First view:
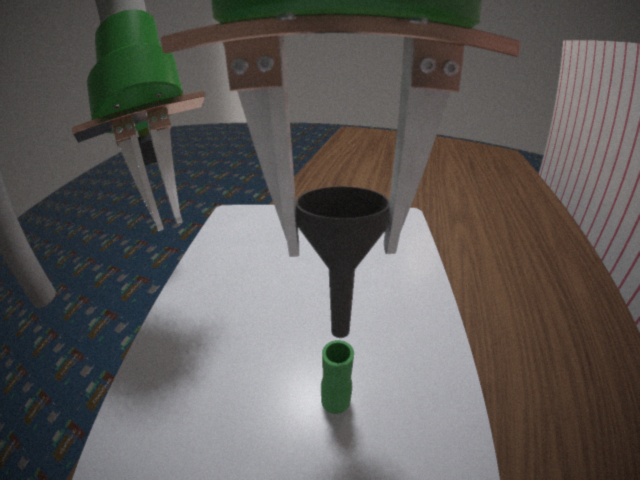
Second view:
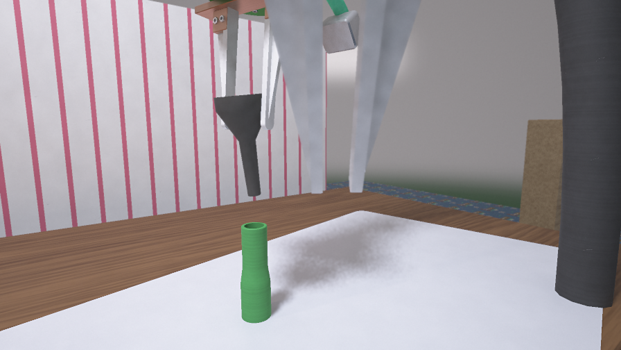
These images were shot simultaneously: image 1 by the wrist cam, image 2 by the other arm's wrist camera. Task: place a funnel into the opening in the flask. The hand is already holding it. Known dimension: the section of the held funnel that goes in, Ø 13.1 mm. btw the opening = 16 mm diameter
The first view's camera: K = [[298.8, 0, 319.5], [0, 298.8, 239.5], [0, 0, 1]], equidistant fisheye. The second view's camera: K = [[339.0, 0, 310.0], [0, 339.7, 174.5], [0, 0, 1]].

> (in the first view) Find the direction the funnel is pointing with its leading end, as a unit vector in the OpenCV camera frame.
[0.02, 0.89, 0.47]
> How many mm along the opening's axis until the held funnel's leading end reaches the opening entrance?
25.3 mm
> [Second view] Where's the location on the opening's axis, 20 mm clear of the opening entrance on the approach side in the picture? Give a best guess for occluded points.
[253, 201]
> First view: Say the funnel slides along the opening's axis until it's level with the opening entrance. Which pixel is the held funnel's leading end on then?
[339, 355]
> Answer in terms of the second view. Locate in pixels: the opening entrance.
[254, 225]
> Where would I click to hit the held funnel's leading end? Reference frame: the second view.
[254, 194]
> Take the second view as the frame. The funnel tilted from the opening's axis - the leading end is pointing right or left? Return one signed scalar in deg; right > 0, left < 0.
6
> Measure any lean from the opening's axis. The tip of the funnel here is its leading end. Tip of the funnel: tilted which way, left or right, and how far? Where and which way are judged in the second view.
6° to the right
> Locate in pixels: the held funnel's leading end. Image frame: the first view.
[340, 331]
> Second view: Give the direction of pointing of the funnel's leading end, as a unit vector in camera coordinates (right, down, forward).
[0.09, 0.96, 0.25]
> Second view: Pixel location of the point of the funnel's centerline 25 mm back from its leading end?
[250, 164]
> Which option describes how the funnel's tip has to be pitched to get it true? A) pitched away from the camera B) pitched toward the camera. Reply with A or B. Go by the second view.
B
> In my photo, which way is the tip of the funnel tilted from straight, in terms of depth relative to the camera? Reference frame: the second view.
Away from the camera
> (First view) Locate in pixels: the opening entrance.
[338, 352]
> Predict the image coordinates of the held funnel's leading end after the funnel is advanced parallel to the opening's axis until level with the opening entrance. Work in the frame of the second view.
[255, 224]
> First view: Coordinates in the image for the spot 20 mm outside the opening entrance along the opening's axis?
[338, 334]
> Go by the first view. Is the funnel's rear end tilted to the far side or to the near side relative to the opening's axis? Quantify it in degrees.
8 degrees to the far side
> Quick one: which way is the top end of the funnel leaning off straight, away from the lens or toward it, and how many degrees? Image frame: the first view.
Away from the lens, 8°
